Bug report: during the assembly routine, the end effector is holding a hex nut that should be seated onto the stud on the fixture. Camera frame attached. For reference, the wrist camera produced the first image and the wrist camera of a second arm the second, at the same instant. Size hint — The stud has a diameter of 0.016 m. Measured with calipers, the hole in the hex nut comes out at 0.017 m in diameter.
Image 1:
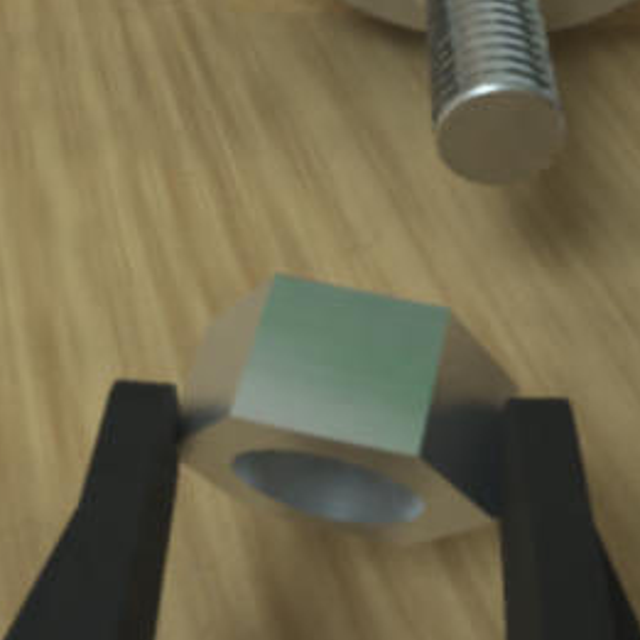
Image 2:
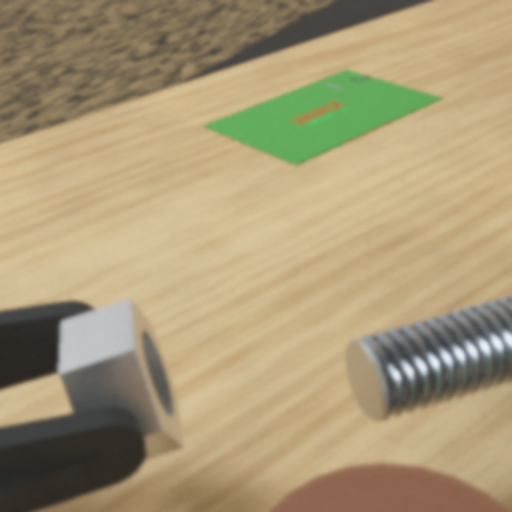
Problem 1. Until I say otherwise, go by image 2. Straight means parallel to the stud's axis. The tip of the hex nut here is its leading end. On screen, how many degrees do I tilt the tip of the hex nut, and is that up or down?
3°, down
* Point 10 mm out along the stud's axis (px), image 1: [507, 196]

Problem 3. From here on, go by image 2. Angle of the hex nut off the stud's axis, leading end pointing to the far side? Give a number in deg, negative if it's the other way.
-18
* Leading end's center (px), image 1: [361, 355]
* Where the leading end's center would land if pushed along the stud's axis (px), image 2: [326, 328]
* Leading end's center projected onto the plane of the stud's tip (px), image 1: [367, 128]
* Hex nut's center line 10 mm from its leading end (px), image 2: [106, 390]
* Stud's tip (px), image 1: [499, 139]

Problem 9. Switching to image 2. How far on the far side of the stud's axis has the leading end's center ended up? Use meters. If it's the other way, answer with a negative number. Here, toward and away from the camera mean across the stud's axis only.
0.0109

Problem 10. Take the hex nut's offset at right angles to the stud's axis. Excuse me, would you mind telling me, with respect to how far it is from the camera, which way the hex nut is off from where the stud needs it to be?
Too far from the camera
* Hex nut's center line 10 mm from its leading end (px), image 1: [336, 452]
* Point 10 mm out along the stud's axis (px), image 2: [311, 395]
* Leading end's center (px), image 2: [157, 373]
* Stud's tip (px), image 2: [363, 380]
